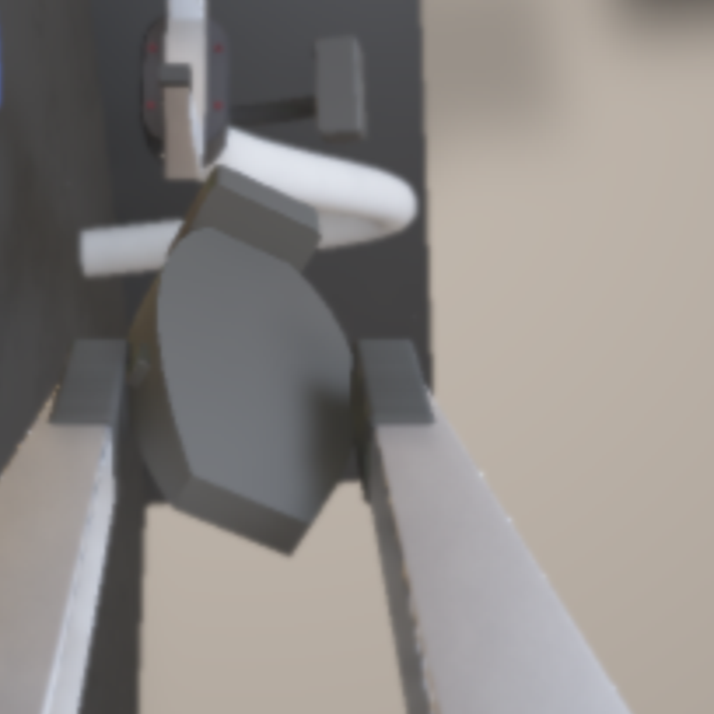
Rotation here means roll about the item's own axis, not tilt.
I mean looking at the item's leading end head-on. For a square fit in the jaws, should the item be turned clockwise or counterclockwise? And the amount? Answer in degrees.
27° clockwise

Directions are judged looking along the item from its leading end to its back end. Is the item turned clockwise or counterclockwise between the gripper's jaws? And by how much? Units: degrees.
27° counterclockwise

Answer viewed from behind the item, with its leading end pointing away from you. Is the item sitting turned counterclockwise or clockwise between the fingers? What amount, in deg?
27° clockwise

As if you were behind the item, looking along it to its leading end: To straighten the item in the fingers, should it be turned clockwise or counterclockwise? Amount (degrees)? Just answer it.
27° counterclockwise
